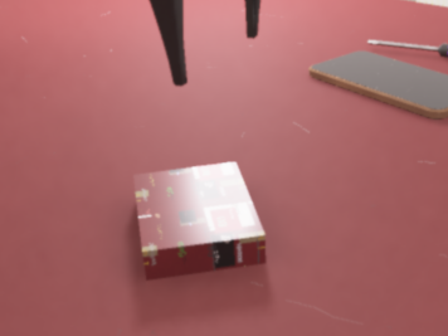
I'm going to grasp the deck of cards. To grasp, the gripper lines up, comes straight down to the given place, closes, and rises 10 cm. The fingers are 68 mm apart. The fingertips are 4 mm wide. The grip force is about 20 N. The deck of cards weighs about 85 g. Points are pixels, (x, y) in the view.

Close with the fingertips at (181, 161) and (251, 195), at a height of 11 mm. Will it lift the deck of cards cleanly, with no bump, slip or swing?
No
